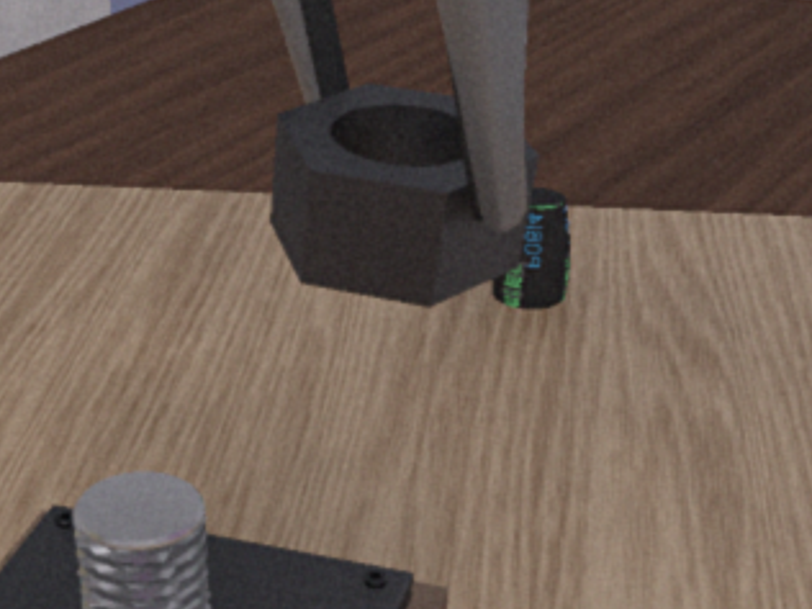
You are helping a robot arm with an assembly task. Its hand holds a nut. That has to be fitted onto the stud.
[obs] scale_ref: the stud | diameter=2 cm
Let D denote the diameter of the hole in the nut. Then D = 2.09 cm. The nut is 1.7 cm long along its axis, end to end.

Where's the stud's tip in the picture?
[138, 505]

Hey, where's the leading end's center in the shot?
[391, 246]

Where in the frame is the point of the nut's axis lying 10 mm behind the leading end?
[399, 181]

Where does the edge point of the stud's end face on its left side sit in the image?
[77, 506]

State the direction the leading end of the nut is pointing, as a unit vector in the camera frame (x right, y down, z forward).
[-0.02, 0.77, 0.64]

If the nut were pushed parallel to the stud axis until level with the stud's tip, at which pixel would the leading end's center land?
[383, 413]

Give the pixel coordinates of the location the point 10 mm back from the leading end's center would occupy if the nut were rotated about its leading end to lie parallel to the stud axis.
[394, 180]

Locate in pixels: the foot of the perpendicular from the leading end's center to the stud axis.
[126, 331]

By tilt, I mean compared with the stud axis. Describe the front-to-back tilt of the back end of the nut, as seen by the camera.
Leaning toward the camera

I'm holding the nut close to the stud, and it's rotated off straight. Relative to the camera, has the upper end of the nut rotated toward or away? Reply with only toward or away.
toward

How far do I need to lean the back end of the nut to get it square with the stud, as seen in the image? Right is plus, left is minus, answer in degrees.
-4°

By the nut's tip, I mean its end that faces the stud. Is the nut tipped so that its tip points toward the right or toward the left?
Its tip points toward the left.

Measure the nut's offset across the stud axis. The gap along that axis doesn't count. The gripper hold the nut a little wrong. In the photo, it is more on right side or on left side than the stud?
Right side

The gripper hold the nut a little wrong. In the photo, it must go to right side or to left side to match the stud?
Left side

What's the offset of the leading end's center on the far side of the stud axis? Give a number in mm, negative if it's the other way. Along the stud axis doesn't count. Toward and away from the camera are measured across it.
25
